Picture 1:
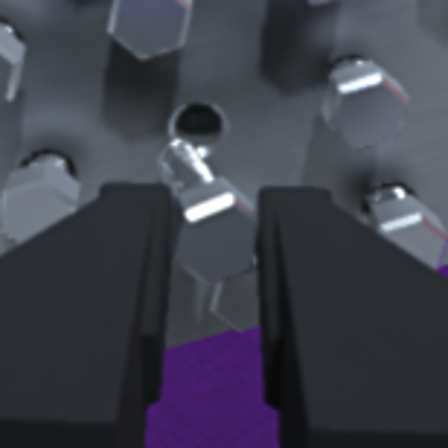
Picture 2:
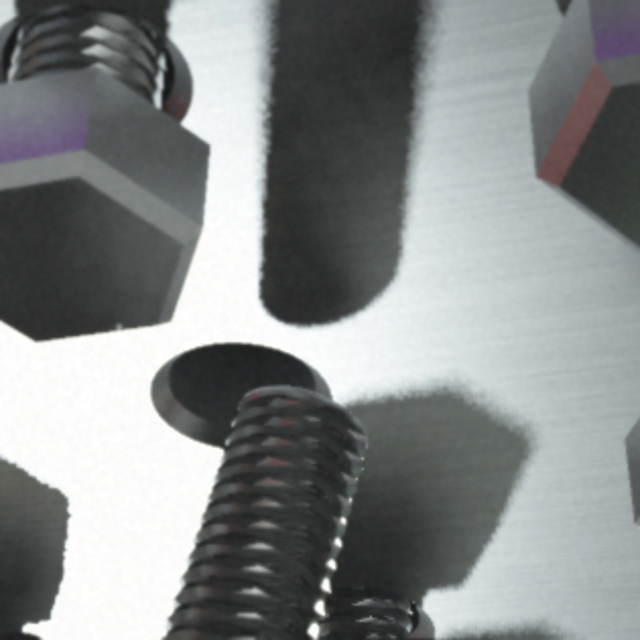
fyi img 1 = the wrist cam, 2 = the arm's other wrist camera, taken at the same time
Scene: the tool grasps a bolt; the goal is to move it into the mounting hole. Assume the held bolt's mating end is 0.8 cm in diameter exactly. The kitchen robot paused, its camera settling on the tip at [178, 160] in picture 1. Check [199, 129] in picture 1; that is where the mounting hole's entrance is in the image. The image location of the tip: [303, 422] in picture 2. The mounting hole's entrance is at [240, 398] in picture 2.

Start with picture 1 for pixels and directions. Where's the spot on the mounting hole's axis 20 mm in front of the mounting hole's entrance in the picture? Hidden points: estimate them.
[204, 195]
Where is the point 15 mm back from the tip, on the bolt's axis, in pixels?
[201, 204]
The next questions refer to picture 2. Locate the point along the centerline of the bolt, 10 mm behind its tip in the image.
[256, 577]
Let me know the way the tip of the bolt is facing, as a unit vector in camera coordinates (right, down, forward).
[0.32, -0.72, 0.62]
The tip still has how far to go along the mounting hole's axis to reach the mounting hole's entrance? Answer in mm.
4.1 mm
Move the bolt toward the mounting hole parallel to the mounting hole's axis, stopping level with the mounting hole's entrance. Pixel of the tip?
[305, 365]
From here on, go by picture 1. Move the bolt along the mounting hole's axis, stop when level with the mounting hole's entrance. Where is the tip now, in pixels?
[178, 147]
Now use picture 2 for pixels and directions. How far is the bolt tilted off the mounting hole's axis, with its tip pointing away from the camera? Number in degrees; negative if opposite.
-5
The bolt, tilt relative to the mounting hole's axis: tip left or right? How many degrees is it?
13° right
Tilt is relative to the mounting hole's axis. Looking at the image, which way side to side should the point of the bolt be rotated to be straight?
Left
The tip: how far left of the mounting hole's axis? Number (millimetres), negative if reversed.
-3.8
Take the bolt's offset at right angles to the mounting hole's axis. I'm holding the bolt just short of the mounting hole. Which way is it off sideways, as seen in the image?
Right.
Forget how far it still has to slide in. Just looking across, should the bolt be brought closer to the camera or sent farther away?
farther away
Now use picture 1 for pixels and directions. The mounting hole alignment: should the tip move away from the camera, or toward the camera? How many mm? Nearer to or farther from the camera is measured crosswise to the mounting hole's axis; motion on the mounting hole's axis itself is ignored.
3.6 mm toward
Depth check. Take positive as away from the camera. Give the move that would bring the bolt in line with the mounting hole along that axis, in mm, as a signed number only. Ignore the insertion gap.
-3.6
